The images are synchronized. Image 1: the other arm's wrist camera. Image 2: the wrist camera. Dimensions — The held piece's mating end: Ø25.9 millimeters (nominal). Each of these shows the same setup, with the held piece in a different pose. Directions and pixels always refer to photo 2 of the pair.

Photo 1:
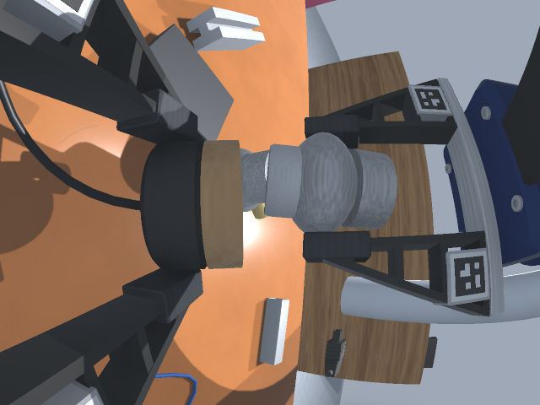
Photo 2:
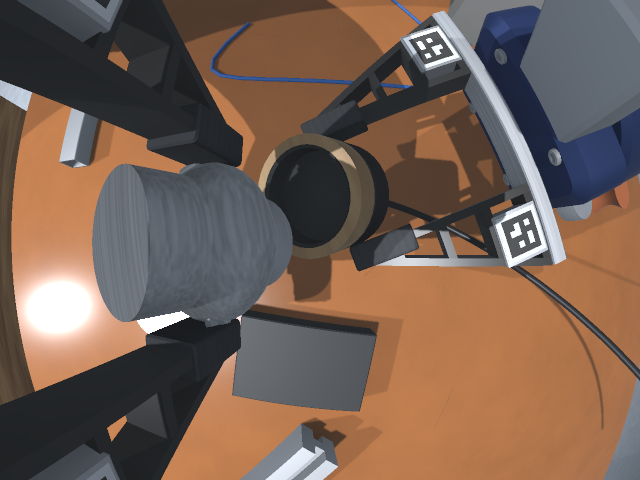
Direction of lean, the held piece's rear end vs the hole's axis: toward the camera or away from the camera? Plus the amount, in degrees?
toward, 6°
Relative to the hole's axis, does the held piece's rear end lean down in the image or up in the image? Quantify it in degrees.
up, 8°
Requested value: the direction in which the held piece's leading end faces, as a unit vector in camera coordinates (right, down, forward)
[0.46, 0.00, 0.89]

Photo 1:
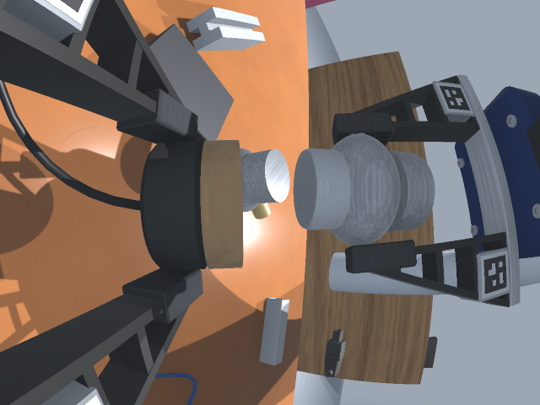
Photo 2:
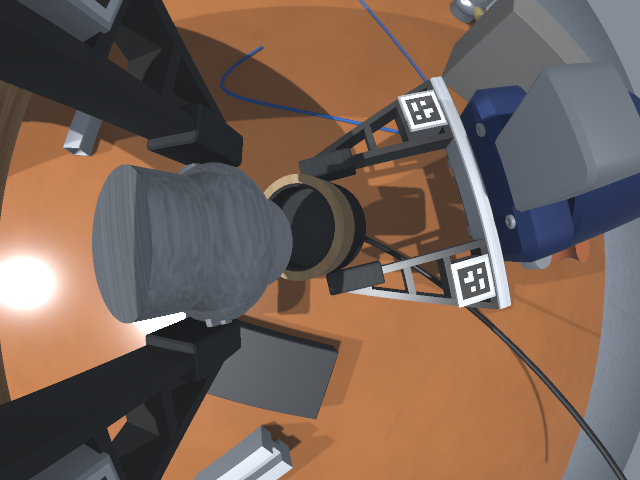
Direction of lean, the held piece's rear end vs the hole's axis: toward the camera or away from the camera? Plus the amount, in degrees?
0°
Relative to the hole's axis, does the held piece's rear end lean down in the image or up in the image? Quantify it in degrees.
up, 2°
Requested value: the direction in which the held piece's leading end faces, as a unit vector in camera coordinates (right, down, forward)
[0.45, 0.00, 0.89]

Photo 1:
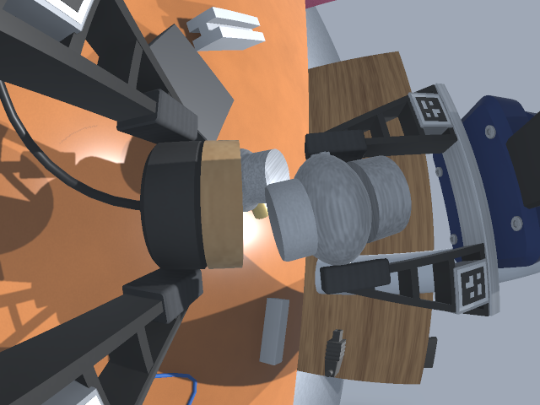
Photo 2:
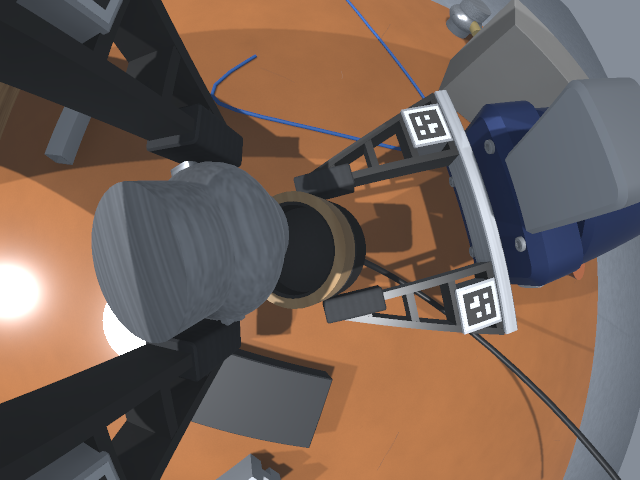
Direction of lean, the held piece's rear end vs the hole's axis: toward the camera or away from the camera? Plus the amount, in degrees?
toward, 6°
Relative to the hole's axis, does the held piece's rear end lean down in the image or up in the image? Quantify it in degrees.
down, 10°
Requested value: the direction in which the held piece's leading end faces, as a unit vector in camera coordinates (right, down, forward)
[0.30, -0.16, 0.94]

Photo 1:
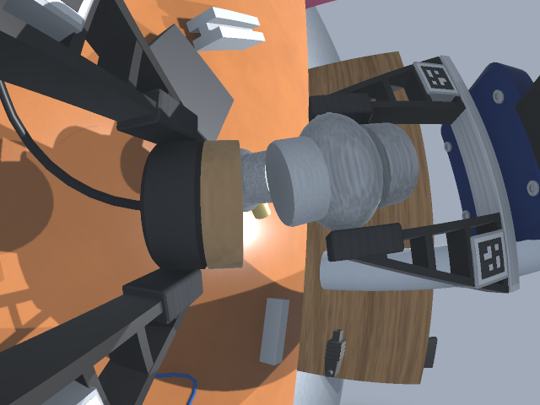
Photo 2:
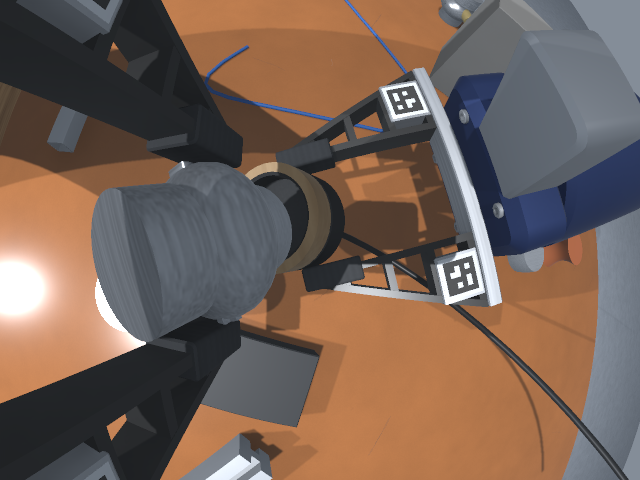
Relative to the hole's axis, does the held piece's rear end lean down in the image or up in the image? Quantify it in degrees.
down, 11°
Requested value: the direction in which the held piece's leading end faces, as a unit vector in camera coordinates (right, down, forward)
[0.43, -0.19, 0.88]

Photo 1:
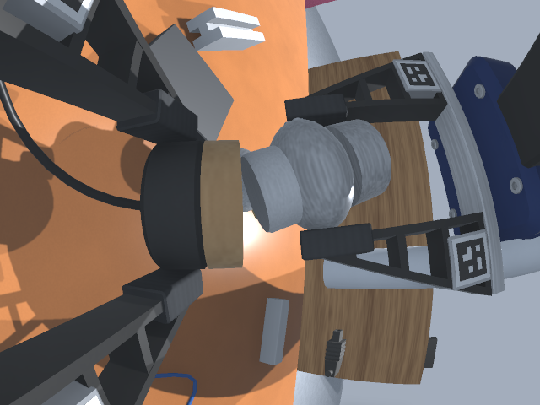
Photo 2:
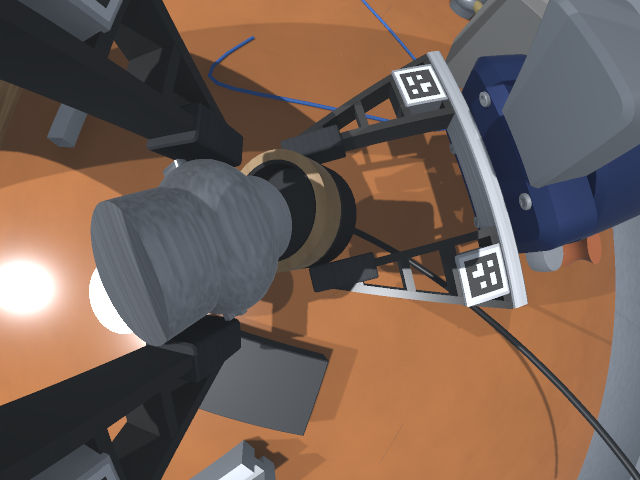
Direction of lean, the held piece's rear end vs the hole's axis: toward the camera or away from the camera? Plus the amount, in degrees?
toward, 3°
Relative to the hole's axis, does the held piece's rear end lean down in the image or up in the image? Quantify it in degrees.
down, 17°
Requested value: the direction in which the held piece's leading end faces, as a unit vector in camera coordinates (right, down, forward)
[0.43, -0.30, 0.85]
